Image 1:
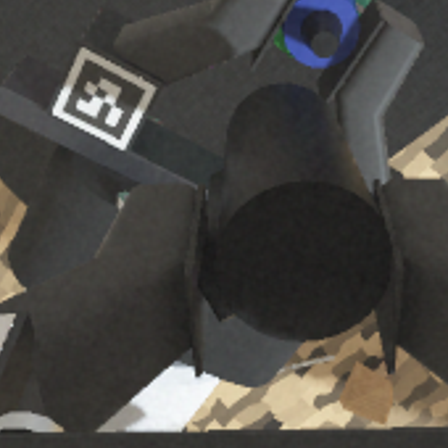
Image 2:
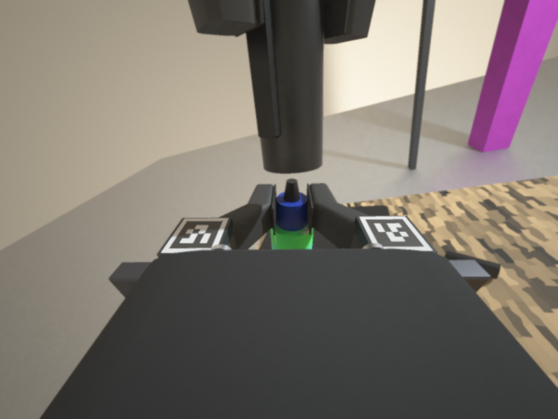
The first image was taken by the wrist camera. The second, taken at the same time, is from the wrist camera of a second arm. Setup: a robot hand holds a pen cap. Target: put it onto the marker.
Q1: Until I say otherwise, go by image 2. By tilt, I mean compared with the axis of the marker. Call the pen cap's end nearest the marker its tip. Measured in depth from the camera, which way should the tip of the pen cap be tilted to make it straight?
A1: Away from the camera
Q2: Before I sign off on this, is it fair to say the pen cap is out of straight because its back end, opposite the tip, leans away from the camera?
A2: Yes
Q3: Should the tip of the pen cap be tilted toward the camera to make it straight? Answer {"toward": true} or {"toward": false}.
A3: {"toward": false}
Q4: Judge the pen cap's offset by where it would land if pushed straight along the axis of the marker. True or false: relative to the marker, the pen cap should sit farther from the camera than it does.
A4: True
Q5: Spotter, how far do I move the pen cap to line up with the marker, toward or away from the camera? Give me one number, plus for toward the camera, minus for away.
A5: -14 mm
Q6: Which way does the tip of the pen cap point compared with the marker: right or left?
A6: Right
